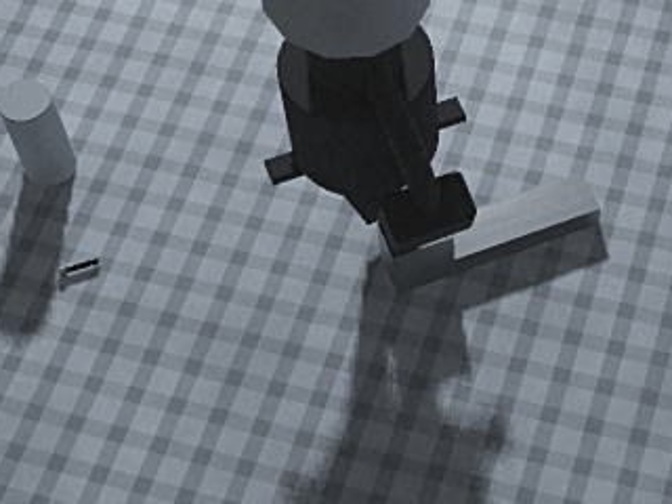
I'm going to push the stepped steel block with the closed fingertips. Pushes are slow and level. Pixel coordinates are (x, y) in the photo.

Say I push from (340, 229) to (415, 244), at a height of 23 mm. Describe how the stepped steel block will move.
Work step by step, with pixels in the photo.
In the photo, it goes mostly right.
The center of mass is at (468, 234). Projected to the push's height, it's at (468, 223).
The push's line passes below the center of mass.
Pushing right, below the center of mass, turns it counterclockwise.
Answer: It slides, and turns counterclockwise by about 10° (seen from above).
